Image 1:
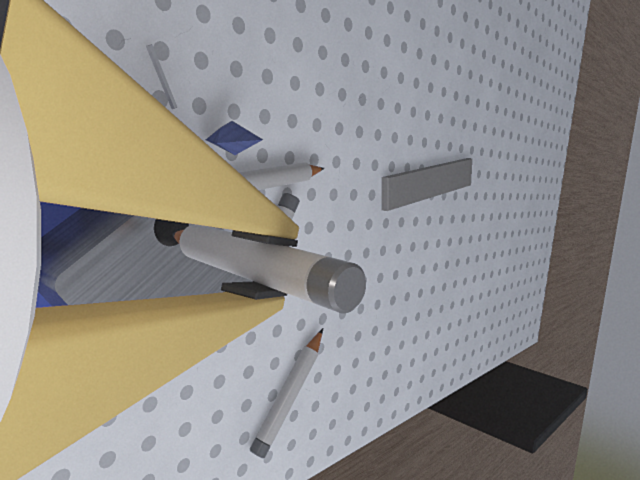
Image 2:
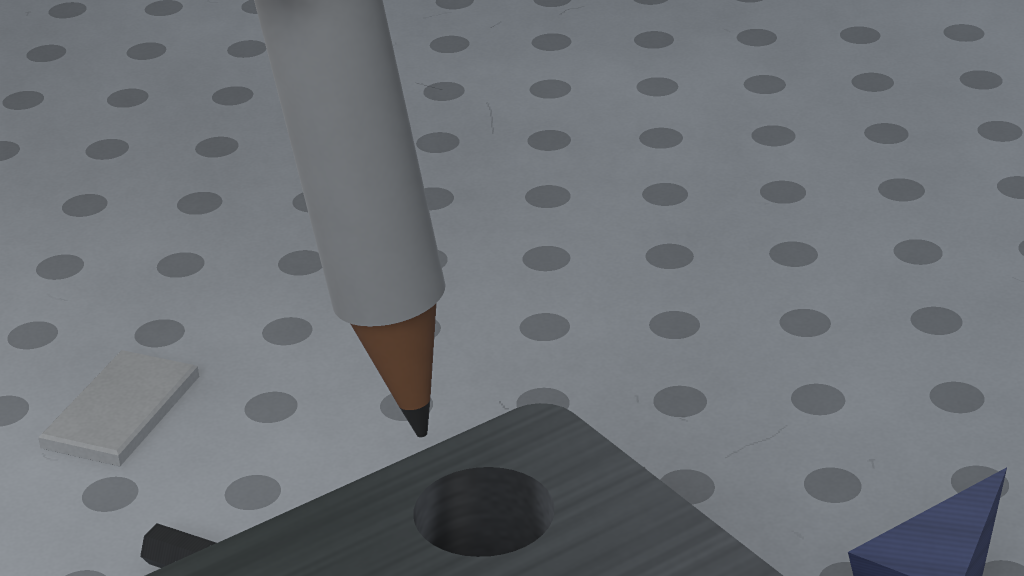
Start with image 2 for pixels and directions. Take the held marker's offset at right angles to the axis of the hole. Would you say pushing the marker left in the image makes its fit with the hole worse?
Yes
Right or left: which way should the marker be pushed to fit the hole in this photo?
It should be pushed to the right.
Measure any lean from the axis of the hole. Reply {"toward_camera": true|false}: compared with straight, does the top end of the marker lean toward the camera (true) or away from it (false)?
{"toward_camera": false}
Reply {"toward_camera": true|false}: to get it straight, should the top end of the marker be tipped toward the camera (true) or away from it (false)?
{"toward_camera": true}
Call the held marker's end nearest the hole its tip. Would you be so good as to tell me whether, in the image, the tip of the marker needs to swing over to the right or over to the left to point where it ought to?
It needs to swing 8° over to the left.
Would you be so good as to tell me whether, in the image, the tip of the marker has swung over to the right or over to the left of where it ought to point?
It has swung 8° over to the right.
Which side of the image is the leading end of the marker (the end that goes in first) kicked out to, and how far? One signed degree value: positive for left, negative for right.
-8°
